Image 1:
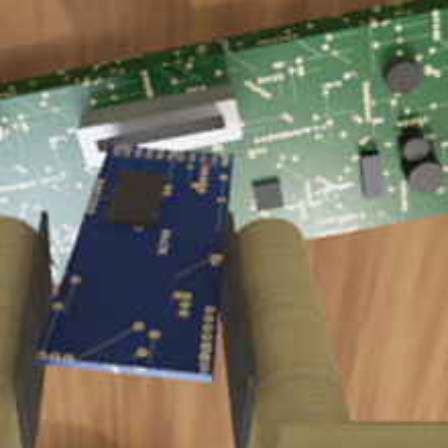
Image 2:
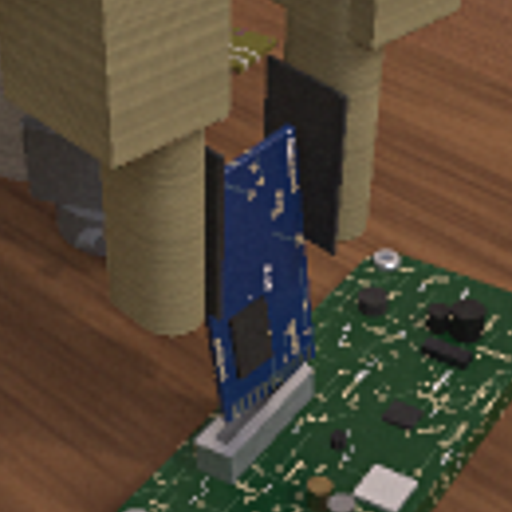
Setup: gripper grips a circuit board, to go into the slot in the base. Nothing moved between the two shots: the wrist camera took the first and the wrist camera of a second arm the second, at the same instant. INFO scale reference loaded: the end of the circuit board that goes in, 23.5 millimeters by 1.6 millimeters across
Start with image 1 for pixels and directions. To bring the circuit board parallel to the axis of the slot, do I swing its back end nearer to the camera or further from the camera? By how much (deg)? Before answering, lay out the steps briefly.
If it were straight, the circuit board would be seen about 31° from end-on
It's seen about 32° from end-on
Its back end leans 32 - 31 = 1° further from the camera, so its tip points nearer to the camera
=> nearer, 1°
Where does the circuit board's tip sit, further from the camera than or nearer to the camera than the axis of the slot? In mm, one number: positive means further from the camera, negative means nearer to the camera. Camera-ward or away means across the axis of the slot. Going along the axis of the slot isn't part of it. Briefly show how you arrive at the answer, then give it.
Image 1: tip at (170, 152), slot at (160, 134)
Image 2: tip at (269, 388), slot at (256, 403)
Let g be the gap along the axis, d the offset away from image 1's camera, and s the offset to the right in image 1
s ≈ 1.9 mm
In image 1 it looks 3.3 mm out along the axis: 0.49 g + 0.87 d - 0.01 s = 3.3
In image 2 it looks 2.8 mm out along the axis: 0.75 g - 0.46 d + 0.47 s = 2.8
Solving: g = 3.6 mm, d = 1.8 mm
=> 1.8
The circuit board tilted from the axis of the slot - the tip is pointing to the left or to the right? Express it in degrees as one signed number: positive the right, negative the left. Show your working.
Tip at (170, 152)
50 mm back along its center line: (128, 345)
If it were straight, that would be at (177, 342)
The difference has a component of 49.3 px to the left
At about 7.45 px/mm, that's 49.3 / 7.45 = 6.6 mm
Its back end leans asin(6.6 / 50) = 8° that way, so its tip points to the right
=> 8
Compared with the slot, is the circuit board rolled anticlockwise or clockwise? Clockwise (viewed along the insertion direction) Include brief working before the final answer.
Across its tip, its midline runs from (108, 146) to (233, 157)
Matched to the slot, that would run from (110, 159) to (232, 144)
So it's rolled about 14° clockwise
=> clockwise
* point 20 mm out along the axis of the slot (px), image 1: (160, 192)
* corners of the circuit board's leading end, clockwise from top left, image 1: (108, 143), (233, 153), (233, 161), (108, 150)
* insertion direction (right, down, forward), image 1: [-0.02, -0.55, 0.83]
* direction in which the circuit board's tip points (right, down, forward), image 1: [0.11, -0.56, 0.82]
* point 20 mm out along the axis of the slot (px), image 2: (254, 321)
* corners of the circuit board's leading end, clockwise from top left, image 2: (222, 421), (309, 353), (315, 357), (228, 425)
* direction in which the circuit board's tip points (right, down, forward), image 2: [0.07, 0.67, 0.74]
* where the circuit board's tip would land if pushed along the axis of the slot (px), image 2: (269, 403)
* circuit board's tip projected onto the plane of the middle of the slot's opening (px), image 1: (170, 142)
